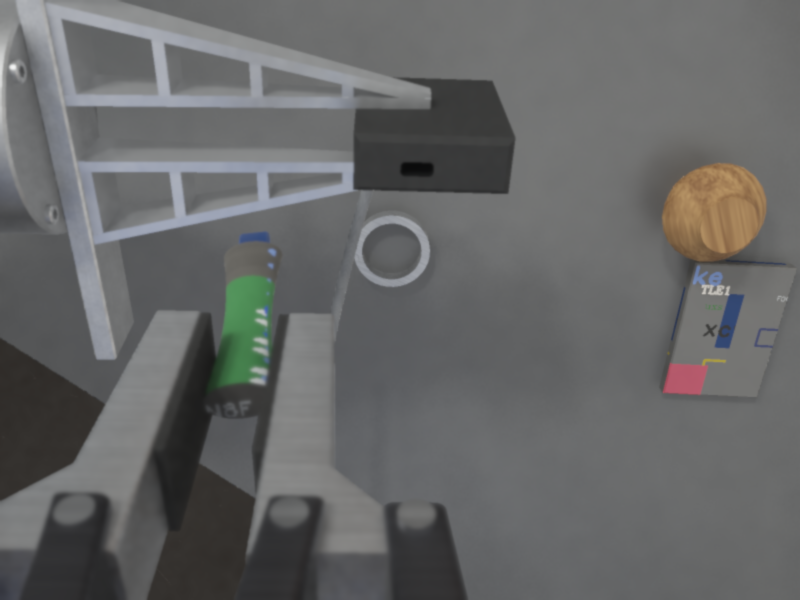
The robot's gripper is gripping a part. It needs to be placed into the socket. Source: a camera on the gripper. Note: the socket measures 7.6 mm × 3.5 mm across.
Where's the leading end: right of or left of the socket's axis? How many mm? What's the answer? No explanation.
left, 34.5 mm
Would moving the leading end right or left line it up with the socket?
right
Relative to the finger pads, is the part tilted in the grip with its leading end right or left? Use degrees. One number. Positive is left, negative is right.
6
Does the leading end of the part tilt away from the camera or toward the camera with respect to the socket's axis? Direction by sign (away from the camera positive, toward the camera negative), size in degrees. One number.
0
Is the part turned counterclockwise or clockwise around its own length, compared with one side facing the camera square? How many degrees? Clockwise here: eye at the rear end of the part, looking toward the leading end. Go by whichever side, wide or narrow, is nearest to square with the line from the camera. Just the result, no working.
counterclockwise, 13 degrees
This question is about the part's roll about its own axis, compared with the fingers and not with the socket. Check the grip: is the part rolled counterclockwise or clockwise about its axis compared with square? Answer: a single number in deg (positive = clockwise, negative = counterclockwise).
-5
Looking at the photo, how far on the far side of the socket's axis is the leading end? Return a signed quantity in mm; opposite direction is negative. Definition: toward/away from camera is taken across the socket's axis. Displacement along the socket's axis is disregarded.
18.6
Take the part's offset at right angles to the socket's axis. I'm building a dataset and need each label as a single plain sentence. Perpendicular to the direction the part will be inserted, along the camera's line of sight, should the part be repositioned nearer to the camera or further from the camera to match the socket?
It should be repositioned nearer to the camera.
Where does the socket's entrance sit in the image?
(417, 169)
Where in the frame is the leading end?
(254, 237)
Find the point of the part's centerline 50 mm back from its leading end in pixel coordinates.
(242, 377)
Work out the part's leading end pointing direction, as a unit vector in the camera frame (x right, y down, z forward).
[-0.11, -0.56, 0.82]
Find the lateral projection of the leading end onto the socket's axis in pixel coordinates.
(418, 182)
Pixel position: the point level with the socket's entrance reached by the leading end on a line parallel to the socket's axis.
(259, 222)
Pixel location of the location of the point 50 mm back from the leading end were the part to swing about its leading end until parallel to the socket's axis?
(214, 374)
